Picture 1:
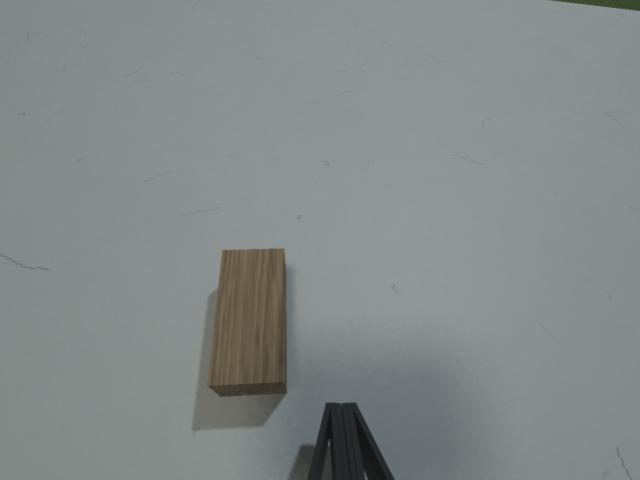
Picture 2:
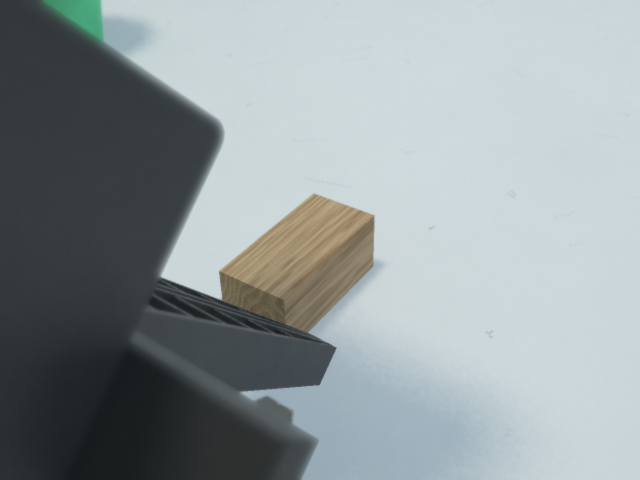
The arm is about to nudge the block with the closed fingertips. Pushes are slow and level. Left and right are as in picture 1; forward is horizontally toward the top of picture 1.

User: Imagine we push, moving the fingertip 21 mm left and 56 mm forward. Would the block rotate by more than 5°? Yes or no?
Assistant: Yes

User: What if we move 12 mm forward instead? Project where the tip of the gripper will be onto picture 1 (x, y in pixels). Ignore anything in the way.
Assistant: (339, 373)

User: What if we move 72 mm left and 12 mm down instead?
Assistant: (112, 421)
